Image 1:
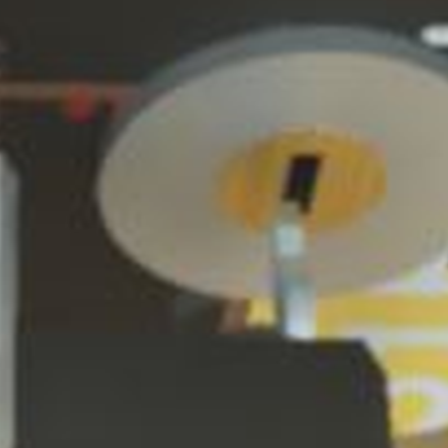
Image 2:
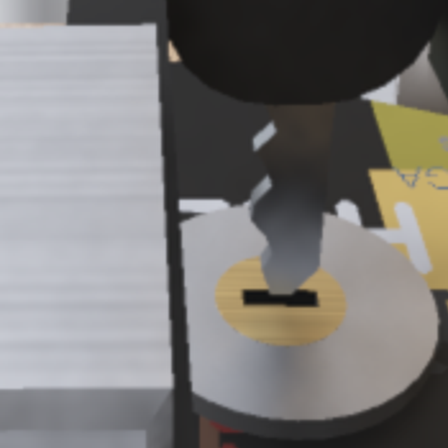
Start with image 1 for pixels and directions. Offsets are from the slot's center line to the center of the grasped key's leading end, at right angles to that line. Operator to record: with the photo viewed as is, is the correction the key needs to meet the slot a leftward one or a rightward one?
Rightward
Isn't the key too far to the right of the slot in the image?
No
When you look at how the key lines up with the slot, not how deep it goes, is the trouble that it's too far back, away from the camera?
No
